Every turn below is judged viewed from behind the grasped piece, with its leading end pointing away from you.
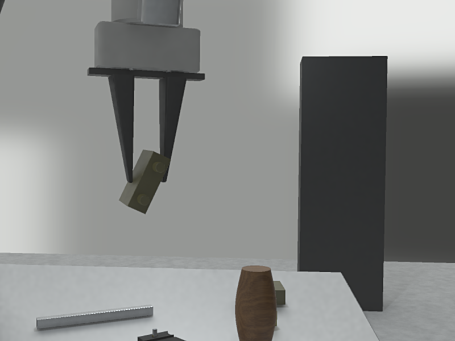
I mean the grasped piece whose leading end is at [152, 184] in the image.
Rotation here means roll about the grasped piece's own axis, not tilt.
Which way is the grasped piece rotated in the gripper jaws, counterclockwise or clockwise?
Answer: counterclockwise
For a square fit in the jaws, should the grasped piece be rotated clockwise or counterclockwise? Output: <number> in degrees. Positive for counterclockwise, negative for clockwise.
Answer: -25.5
